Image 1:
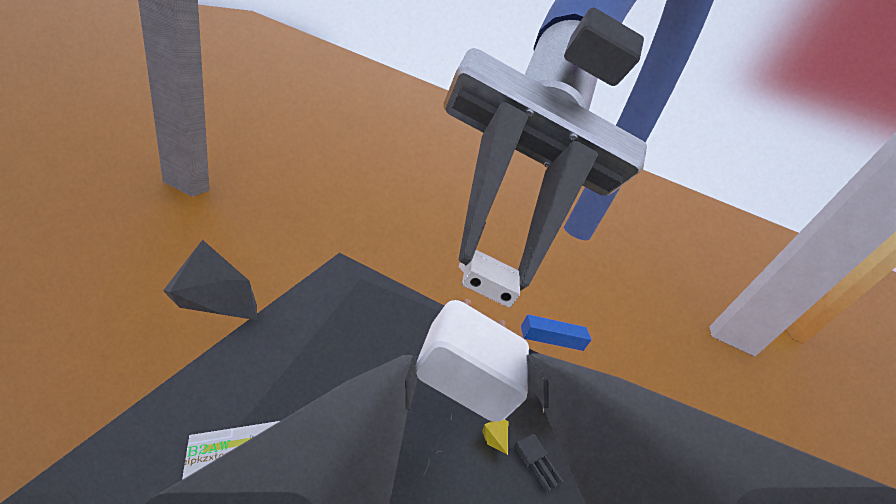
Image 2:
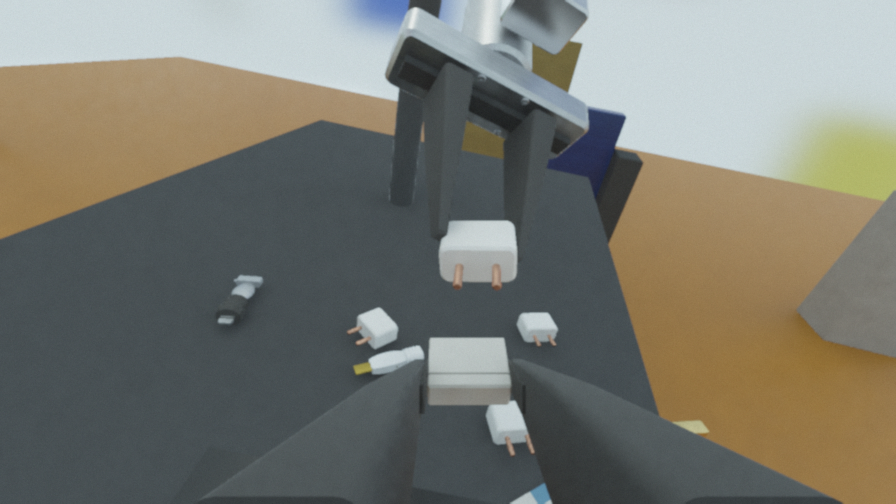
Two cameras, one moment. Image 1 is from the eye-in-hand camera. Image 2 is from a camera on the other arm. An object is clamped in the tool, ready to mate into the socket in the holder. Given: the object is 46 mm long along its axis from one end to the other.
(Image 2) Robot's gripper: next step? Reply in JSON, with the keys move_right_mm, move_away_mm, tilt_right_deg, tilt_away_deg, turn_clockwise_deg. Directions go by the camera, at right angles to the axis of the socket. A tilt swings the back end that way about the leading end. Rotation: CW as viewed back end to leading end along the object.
{"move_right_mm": -6.6, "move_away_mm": 6.6, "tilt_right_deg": -5, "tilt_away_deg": 1, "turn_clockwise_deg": -3}

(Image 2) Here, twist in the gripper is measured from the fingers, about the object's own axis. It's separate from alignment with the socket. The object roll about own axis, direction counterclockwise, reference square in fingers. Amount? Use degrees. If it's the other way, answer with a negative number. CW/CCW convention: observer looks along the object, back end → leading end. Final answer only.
-30.2
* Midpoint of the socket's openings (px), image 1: (490, 289)
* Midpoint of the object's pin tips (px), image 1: (484, 312)
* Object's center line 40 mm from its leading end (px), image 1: (471, 374)
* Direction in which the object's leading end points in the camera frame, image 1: [0.21, -0.44, 0.87]
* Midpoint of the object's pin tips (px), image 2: (476, 287)
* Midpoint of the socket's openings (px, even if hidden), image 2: (466, 347)
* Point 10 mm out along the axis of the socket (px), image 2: (465, 329)
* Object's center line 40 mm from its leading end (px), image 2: (478, 242)
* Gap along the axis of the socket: 31 mm
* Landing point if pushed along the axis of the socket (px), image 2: (481, 334)
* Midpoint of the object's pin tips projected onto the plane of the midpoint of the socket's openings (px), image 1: (487, 275)

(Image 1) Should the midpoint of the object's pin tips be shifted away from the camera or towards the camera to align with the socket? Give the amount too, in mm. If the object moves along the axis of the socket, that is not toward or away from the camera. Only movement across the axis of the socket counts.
Away, 9 mm

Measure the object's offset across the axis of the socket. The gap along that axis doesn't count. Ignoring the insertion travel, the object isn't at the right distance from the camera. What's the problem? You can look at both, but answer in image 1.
It's too close to the camera.

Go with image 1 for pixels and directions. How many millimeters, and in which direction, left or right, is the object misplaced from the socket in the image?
2 mm, left
